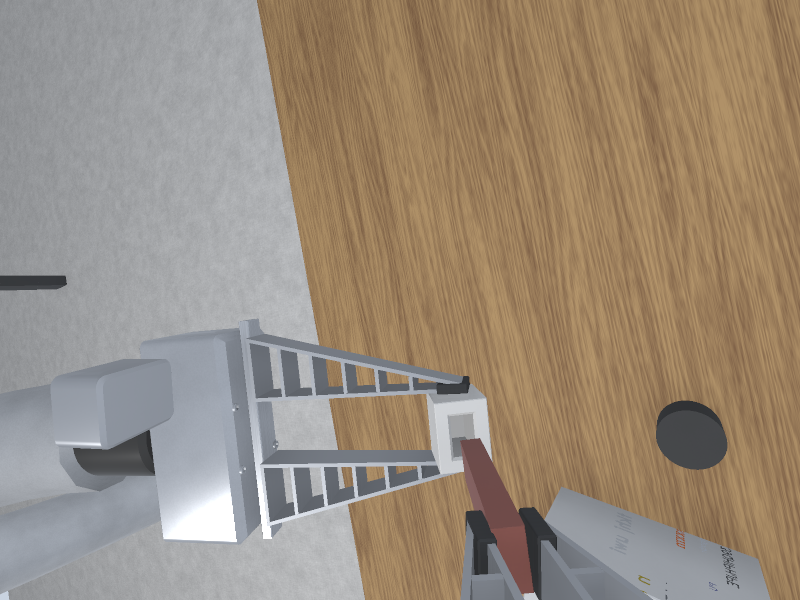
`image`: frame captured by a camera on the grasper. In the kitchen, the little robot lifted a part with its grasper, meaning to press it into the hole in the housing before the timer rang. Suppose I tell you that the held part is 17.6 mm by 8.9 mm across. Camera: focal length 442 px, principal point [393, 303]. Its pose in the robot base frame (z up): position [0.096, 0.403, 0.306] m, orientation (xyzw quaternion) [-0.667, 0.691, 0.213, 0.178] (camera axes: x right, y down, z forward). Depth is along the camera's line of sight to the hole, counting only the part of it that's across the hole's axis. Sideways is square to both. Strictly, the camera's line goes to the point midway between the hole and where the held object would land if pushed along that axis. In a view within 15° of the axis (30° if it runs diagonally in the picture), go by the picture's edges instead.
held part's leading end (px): [472, 459]
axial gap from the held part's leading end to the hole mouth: 12.1 mm
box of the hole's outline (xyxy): [450, 414, 477, 458]
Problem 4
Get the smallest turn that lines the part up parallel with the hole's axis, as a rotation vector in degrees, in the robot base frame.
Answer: [6, -3, -2]
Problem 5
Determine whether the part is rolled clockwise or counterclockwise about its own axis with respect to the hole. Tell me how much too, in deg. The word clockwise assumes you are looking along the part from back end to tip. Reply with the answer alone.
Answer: counterclockwise, 2.0°
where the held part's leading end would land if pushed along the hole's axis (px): [466, 449]
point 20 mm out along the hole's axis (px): [473, 452]
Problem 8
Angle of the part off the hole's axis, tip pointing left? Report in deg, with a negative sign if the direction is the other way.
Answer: -3.4
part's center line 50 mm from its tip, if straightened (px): [507, 518]
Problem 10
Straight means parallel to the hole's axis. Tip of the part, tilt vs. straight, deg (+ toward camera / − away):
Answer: -5.4°
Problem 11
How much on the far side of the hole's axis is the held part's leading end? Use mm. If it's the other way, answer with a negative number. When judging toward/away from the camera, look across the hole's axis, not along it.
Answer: +5.9
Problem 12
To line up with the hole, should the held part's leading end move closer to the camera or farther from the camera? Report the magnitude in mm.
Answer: closer, 5.9 mm
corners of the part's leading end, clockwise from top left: [459, 440], [480, 437], [485, 477], [465, 480]
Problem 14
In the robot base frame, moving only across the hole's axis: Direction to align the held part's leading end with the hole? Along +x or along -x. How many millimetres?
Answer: +x, 6.1 mm
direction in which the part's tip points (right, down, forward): [0.05, 0.01, 1.00]
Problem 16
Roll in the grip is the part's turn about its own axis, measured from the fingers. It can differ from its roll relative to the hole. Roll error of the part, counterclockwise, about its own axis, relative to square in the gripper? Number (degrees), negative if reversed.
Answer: +5.9
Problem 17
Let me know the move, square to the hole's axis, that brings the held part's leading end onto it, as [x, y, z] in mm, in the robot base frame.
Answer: [6.1, 1.0, 0.7]
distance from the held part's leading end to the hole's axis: 6.2 mm
